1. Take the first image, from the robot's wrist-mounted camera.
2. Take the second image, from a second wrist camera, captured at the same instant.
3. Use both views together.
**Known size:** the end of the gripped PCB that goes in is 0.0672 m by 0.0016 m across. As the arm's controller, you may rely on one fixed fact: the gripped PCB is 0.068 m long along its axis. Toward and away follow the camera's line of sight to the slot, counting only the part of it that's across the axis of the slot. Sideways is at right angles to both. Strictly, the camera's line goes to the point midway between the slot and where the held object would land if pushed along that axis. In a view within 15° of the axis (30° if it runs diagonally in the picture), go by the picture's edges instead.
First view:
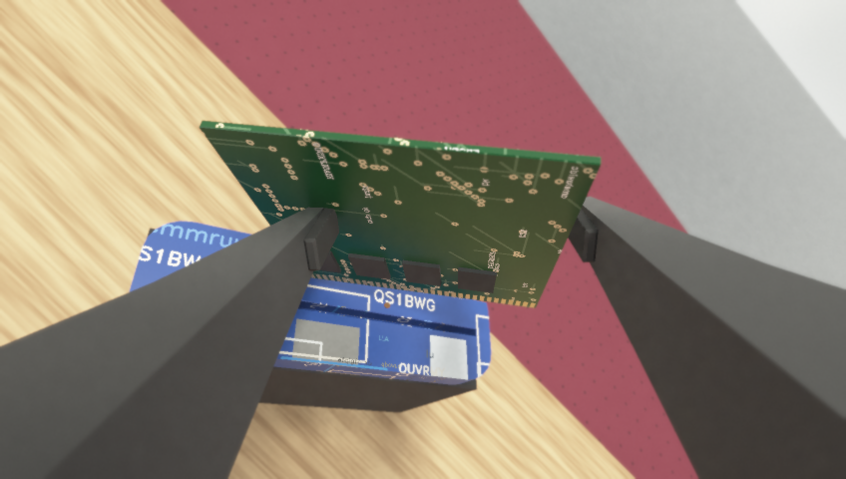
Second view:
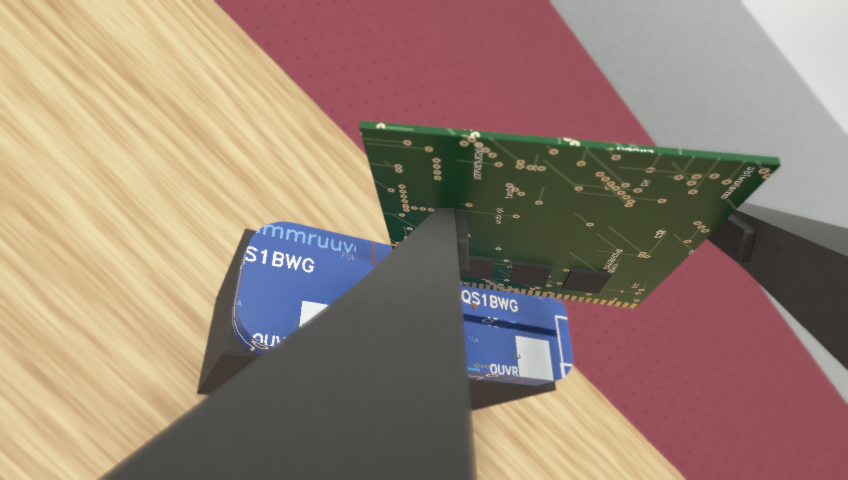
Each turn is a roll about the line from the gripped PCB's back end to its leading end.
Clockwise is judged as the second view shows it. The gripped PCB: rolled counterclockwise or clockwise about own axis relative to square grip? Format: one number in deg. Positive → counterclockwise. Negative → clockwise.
-10
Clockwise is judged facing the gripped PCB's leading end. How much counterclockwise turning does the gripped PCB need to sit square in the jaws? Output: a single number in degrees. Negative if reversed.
-10
